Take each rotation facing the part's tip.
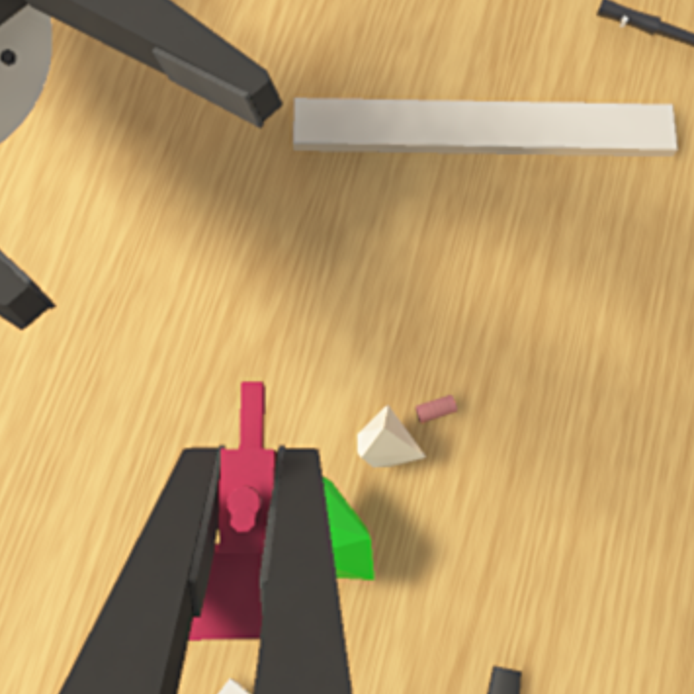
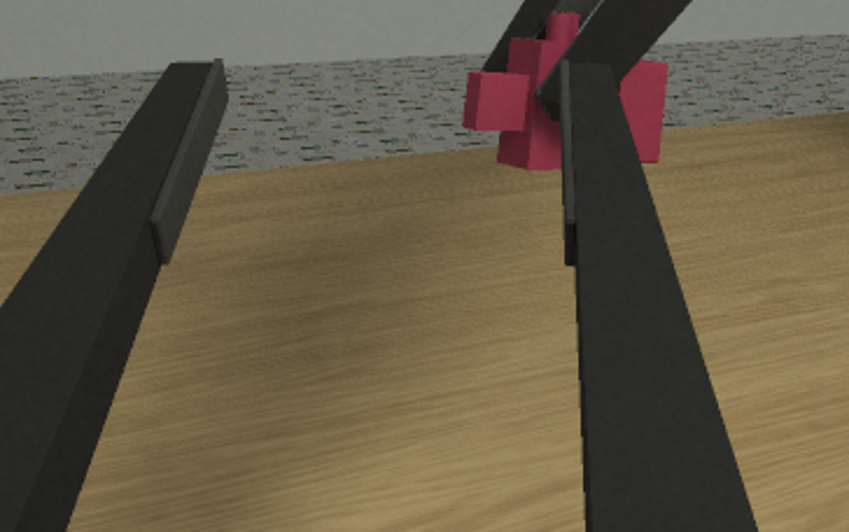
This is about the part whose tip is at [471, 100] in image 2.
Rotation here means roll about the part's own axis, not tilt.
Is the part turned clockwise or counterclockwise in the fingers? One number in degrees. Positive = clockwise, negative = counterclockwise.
-3
